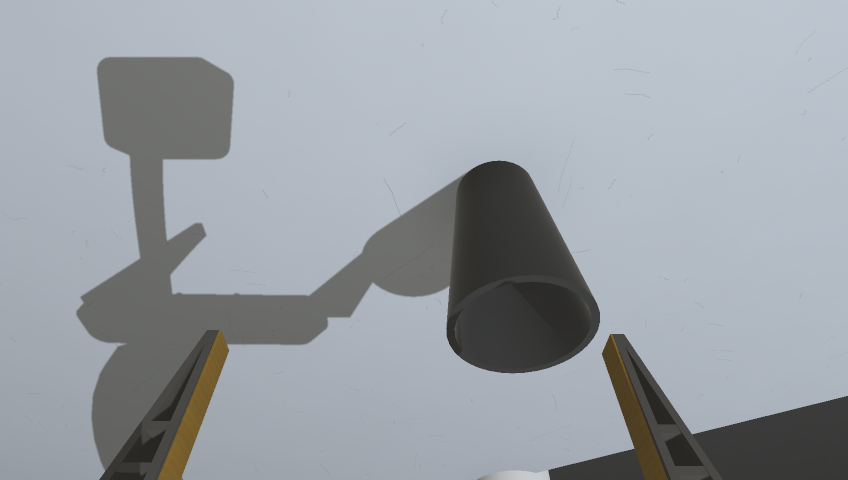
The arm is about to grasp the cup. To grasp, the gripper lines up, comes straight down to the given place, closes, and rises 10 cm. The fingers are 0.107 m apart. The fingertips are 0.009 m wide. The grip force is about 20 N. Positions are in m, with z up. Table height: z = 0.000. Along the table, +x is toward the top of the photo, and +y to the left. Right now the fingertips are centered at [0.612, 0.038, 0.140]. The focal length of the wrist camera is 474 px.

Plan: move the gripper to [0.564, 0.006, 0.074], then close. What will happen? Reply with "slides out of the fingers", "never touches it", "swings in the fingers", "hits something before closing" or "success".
success
